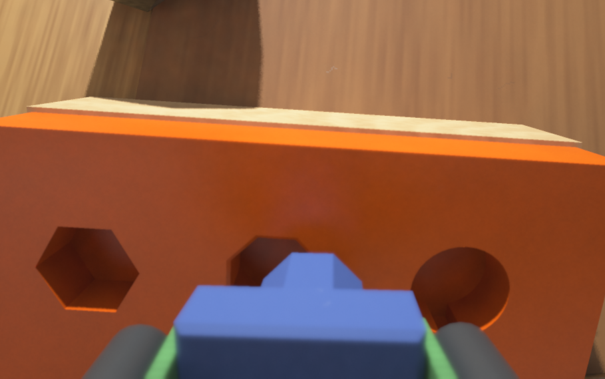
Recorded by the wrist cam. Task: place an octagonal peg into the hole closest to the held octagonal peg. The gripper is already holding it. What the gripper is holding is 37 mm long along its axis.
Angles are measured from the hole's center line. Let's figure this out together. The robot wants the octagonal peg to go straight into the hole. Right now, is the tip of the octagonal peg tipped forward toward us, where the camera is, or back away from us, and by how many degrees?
Back away from us, 2 degrees.
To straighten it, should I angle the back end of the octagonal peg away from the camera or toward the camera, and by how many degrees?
Away from the camera, 2 degrees
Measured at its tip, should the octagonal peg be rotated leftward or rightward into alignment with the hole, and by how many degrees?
Leftward, 3°
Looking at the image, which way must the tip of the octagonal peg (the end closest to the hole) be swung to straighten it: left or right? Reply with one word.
left
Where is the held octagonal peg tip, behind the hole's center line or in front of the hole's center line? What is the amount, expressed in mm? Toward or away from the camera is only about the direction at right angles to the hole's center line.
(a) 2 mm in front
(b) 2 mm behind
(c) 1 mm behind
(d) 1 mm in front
a
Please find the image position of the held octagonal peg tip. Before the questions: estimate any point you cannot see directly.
(312,298)
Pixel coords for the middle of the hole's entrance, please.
(274,281)
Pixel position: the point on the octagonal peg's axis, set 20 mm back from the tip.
(306,356)
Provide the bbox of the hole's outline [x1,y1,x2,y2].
[229, 239, 320, 322]
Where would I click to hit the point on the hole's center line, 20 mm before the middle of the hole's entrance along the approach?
(265,333)
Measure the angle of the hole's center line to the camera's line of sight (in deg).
28 degrees
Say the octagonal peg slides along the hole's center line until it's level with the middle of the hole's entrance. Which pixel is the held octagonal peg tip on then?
(312,275)
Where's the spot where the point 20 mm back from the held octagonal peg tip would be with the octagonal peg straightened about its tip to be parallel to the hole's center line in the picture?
(311,361)
